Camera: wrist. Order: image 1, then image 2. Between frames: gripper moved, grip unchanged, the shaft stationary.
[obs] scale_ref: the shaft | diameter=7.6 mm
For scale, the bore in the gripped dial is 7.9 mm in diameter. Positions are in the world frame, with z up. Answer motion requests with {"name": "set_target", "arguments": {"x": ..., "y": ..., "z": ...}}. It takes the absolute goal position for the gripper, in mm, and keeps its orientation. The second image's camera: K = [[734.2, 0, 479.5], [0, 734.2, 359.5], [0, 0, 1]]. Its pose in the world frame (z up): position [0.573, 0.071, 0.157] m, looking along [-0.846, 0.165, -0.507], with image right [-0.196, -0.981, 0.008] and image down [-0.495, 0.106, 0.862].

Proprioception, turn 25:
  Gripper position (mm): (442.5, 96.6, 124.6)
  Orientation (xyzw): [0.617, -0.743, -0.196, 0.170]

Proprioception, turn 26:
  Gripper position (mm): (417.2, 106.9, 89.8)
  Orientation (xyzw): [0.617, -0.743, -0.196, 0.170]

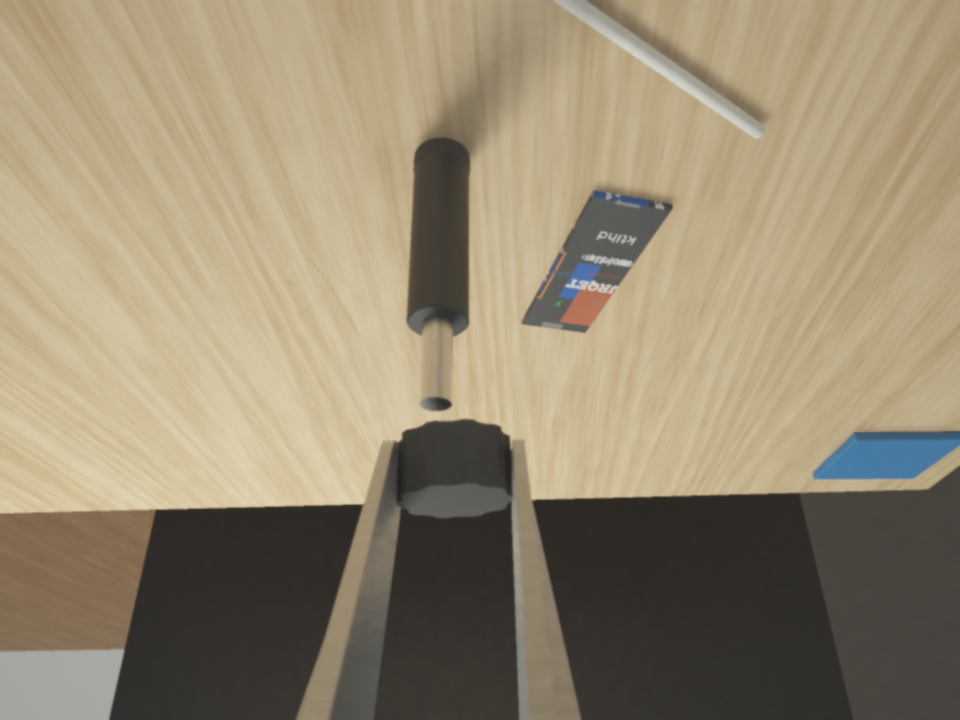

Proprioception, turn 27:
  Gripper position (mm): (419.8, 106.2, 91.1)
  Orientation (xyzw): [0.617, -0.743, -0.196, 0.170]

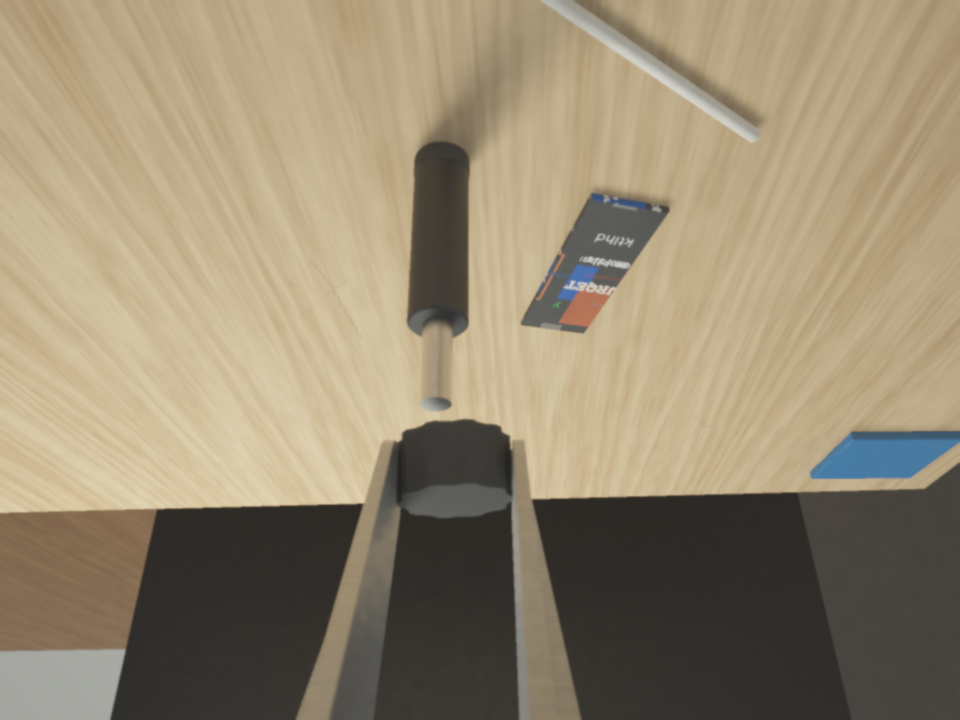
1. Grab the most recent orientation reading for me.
[0.617, -0.743, -0.196, 0.170]
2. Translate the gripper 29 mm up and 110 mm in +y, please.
{"name": "set_target", "arguments": {"x": 419.8, "y": 216.2, "z": 120.1}}
